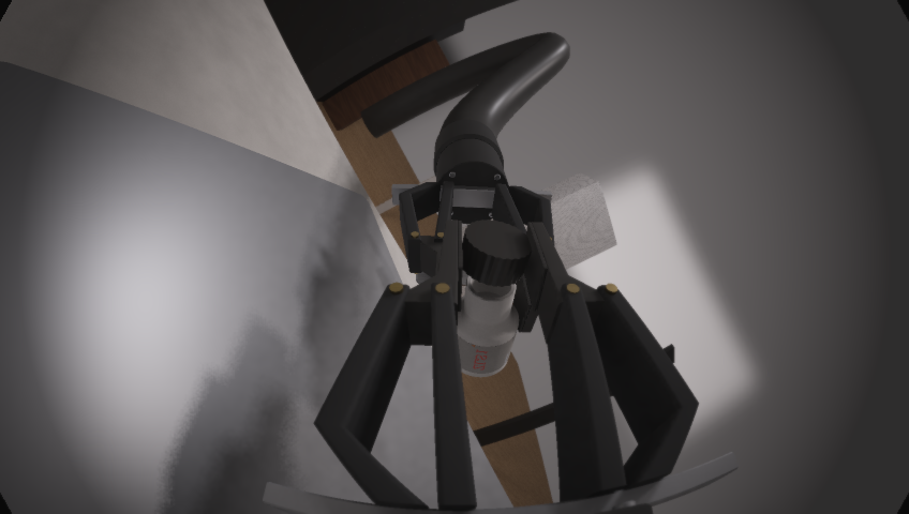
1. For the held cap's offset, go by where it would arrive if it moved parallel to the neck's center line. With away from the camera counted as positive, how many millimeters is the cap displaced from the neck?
-1.3 mm
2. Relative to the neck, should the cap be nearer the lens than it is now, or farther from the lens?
Farther
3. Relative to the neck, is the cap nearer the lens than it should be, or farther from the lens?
Nearer
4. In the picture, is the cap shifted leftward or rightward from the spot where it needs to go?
It's shifted leftward.
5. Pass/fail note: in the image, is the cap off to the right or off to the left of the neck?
Off to the left
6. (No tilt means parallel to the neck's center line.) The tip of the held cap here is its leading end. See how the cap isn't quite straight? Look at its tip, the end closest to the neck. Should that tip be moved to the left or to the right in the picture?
Right
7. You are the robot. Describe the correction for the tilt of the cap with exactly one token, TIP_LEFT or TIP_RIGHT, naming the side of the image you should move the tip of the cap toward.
TIP_RIGHT
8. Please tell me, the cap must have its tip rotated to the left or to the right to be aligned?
To the right.
